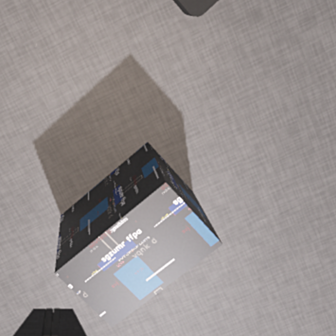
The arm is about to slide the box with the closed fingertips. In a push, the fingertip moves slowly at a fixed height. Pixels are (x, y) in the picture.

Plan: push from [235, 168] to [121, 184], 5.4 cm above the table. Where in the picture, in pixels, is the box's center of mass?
[131, 227]

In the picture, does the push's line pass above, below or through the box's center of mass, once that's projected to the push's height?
Above it

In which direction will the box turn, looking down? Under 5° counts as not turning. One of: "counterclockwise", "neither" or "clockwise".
counterclockwise
